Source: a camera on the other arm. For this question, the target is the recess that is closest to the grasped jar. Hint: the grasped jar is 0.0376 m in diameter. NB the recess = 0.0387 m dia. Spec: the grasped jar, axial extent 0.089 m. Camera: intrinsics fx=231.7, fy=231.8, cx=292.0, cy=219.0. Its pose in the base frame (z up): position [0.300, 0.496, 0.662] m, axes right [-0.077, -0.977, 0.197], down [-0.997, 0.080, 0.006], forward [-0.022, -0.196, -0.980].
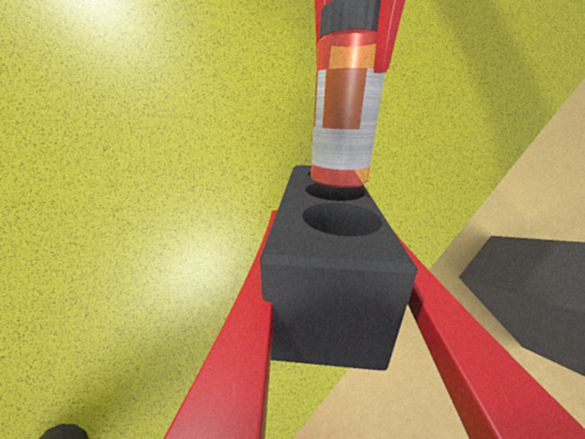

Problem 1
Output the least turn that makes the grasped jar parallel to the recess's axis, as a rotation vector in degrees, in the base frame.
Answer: [0, 0, 0]
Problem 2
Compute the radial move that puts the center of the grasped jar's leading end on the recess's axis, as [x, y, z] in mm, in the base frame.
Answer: [-3.0, 5.2, 6.4]
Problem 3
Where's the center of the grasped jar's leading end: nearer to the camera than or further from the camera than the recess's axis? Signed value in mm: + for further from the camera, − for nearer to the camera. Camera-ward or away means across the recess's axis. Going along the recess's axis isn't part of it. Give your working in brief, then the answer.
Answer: Leading end at (338, 180), recess at (334, 190)
Gap along the axis ≈ 4.8 mm
Pushed straight in, it lands at (338, 186)
Its miss has a component of 3.9 px further from the camera
Scale that way ≈ 0.45 px/mm
Offset = 3.9 / 0.45 = 8.7 mm
Answer: +8.7
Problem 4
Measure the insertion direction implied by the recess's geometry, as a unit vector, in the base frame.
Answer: [-0.91, 0.00, -0.42]
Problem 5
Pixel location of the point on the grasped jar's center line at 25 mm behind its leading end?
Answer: (342, 141)
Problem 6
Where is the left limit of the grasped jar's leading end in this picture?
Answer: (314, 178)
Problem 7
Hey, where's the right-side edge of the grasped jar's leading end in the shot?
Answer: (364, 181)
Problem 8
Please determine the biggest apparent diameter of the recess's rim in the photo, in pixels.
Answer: 60 px
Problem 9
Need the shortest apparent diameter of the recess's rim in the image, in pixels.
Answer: 19 px
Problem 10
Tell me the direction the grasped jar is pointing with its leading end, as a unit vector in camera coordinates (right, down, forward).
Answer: [-0.01, 0.90, 0.43]
